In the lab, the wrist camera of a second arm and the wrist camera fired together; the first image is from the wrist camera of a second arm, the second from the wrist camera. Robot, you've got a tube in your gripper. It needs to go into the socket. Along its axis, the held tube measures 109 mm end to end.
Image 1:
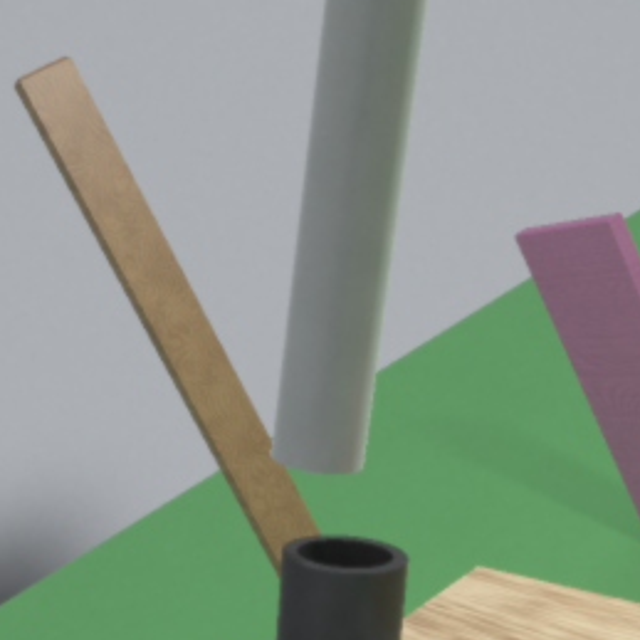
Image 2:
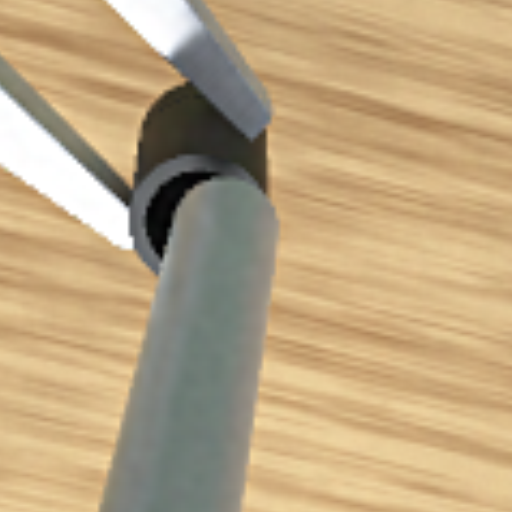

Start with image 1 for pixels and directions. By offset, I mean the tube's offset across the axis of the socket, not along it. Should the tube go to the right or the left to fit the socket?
It should go to the right.
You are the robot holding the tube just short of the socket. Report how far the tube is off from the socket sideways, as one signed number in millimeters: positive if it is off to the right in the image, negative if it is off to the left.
-4 mm
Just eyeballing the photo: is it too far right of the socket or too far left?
It's too far left.
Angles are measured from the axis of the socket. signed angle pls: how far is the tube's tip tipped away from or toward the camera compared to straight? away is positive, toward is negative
+2°
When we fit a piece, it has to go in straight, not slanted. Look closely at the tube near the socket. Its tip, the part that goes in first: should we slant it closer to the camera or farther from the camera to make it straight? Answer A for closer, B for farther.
A
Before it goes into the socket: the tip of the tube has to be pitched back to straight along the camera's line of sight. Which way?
Toward the lens
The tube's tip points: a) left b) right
a
